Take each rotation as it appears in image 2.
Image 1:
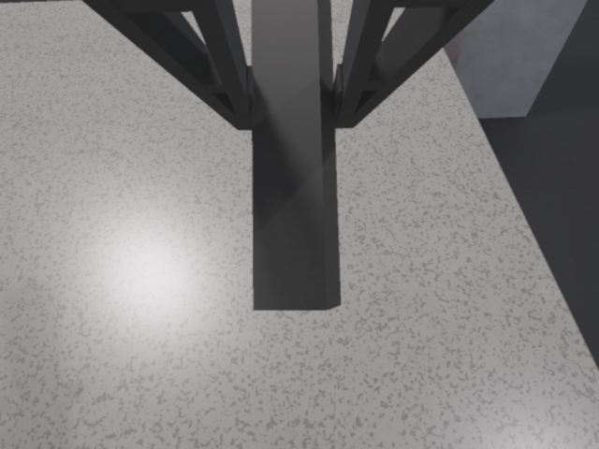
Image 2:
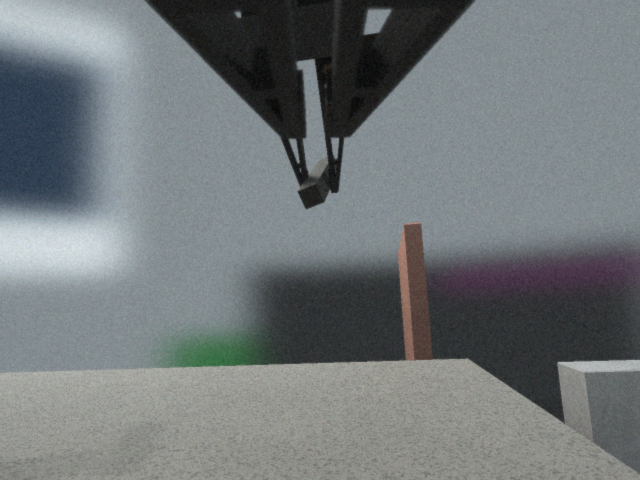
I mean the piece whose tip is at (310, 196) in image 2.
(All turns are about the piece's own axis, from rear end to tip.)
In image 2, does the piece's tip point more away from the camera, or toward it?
Toward

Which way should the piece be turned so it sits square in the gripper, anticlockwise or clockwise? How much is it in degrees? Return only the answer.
17° clockwise

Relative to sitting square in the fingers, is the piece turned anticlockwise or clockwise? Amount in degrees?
17° anticlockwise
